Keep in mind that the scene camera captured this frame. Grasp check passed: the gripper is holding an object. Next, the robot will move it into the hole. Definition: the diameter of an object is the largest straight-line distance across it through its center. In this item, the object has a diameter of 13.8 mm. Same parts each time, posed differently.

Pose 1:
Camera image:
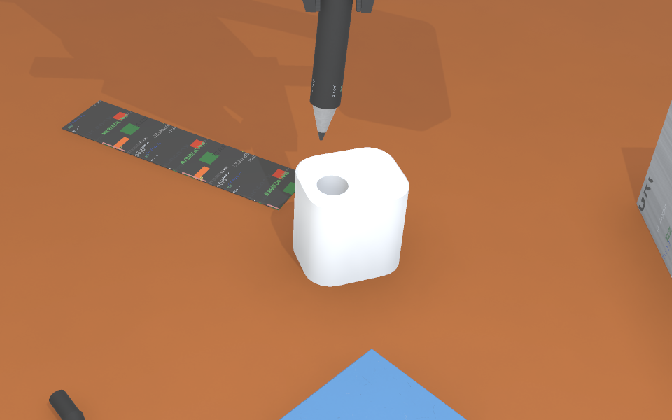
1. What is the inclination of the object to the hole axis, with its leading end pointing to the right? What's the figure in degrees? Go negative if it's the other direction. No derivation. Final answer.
-3
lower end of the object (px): [320, 139]
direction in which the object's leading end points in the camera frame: [-0.11, 0.84, 0.53]
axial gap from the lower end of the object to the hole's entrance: 10.1 mm

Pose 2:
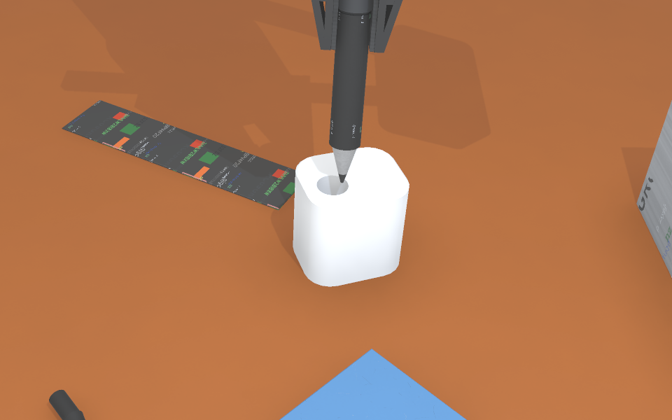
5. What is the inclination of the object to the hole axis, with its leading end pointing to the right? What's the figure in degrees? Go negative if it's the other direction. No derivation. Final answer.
0
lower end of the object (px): [341, 182]
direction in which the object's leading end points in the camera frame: [-0.06, 0.87, 0.49]
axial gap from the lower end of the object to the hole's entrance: 1.0 mm

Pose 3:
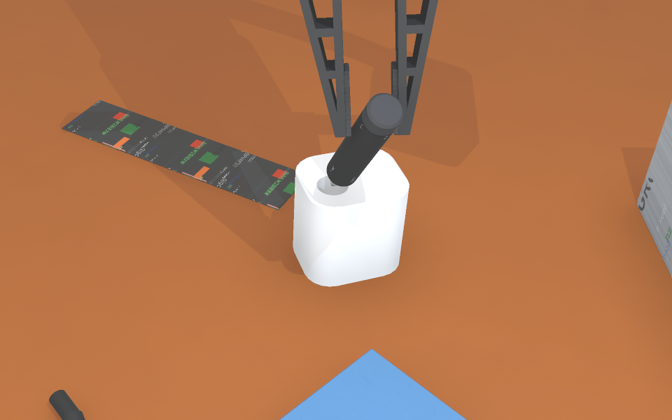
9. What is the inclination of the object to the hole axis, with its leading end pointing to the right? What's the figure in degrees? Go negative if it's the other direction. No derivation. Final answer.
-11
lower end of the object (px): [332, 184]
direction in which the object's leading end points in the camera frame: [-0.22, 0.28, 0.93]
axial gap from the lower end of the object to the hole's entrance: 1.7 mm

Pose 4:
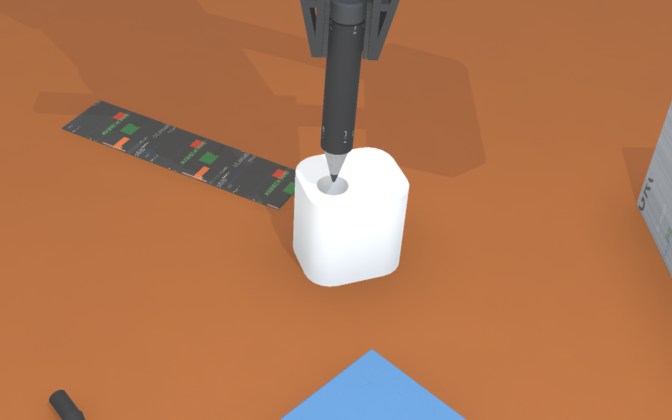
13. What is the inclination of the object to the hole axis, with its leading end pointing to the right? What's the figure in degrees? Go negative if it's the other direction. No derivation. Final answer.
-1
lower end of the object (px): [333, 181]
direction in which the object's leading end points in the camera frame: [-0.07, 0.77, 0.63]
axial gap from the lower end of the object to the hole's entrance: 6.2 mm

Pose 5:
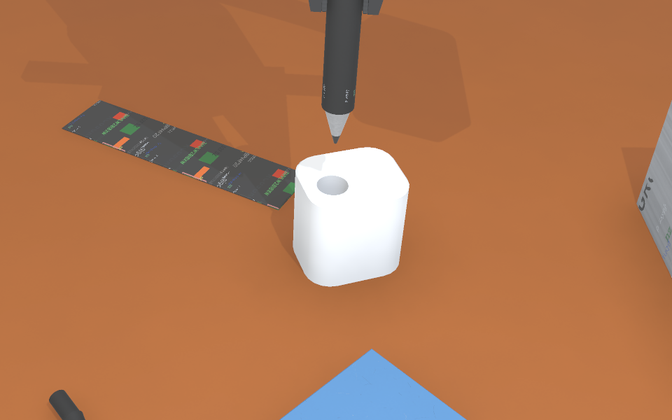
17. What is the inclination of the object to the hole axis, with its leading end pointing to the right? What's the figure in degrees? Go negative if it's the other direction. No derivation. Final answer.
0
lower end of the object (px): [335, 142]
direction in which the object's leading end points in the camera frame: [-0.05, 0.77, 0.64]
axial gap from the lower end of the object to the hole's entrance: 23.3 mm

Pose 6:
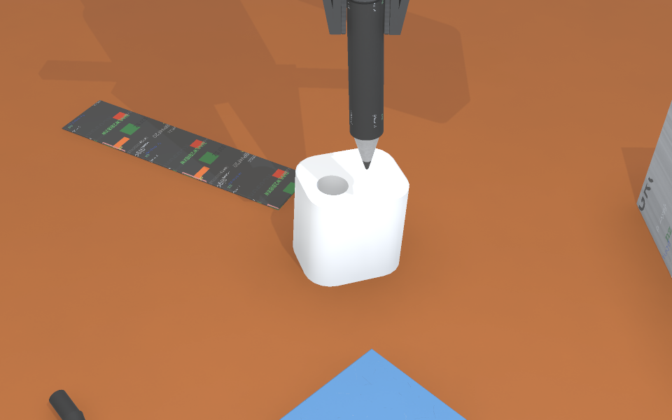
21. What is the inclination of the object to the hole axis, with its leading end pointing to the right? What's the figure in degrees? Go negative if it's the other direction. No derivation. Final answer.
5
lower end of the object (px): [366, 168]
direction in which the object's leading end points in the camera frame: [0.03, 0.77, 0.63]
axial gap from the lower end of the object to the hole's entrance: 21.4 mm

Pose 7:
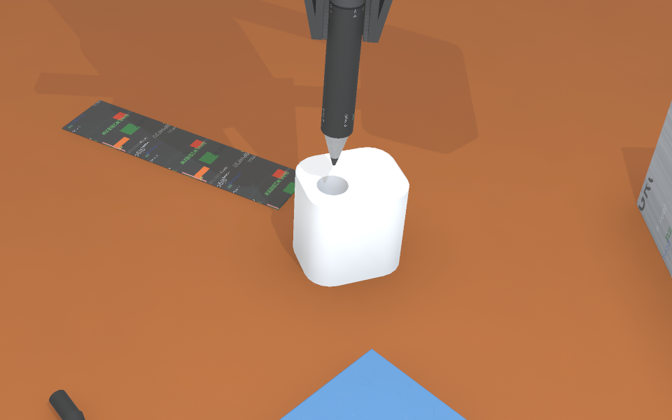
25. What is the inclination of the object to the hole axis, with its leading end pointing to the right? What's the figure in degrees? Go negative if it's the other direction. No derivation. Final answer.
-1
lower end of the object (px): [334, 164]
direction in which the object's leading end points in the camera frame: [-0.07, 0.76, 0.64]
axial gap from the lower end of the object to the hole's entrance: 11.6 mm

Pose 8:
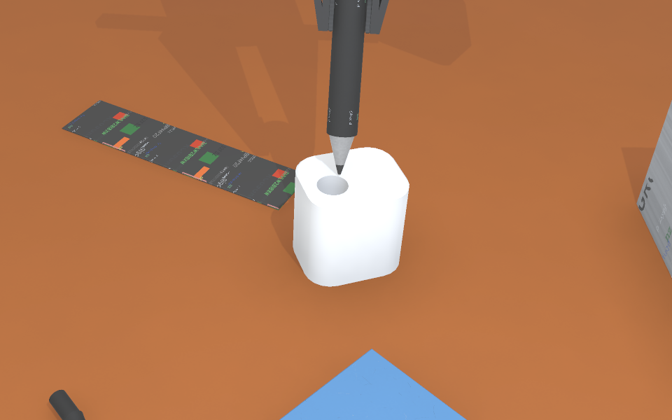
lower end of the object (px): [339, 174]
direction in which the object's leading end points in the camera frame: [-0.06, 0.94, 0.34]
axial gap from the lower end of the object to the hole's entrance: 1.1 mm
